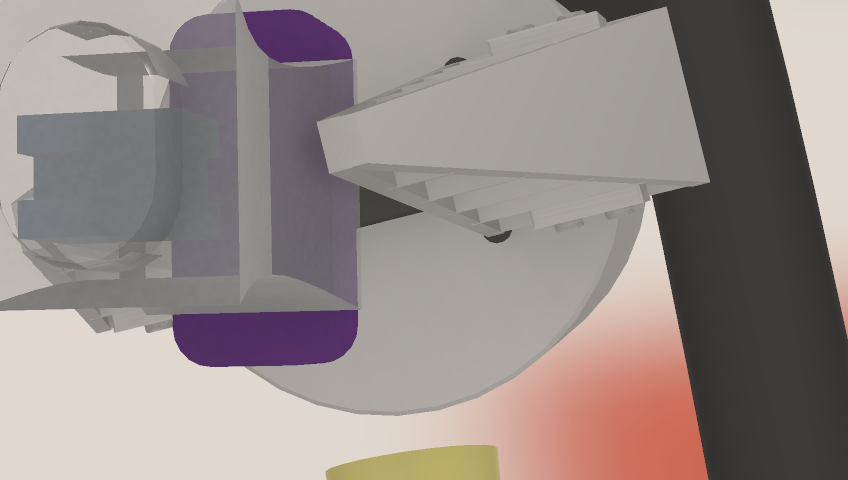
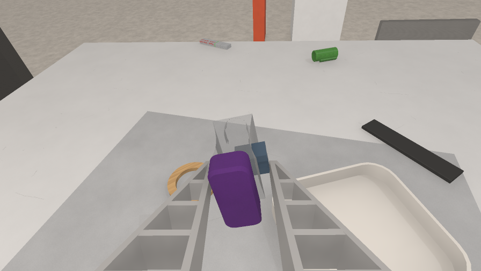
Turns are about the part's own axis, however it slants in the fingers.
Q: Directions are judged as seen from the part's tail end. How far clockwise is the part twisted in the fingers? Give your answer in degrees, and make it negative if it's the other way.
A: -12
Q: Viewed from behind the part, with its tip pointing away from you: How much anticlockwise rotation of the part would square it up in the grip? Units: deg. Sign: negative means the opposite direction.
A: -12
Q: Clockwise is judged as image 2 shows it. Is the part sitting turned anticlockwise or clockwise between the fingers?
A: Anticlockwise
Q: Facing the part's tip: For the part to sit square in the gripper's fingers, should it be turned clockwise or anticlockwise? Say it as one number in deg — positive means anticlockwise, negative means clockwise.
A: 12
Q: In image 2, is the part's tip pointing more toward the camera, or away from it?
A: Away
